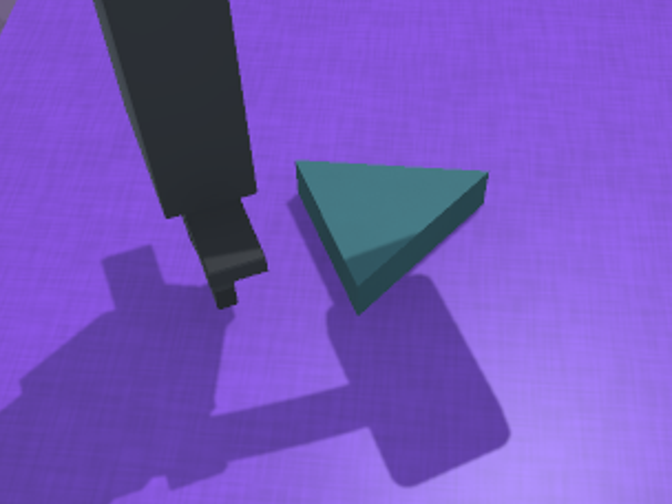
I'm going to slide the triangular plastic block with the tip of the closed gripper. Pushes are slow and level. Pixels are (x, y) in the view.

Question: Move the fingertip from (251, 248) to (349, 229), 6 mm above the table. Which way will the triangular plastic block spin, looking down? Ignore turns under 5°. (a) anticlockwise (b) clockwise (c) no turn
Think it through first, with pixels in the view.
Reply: In the view, it goes mostly right.
The center of mass is at (380, 219). Projected to the push's height, it's at (380, 224).
The push's line passes through the center of mass.
Pushing right, through the center of mass, slides it with almost no turn.
Answer: c
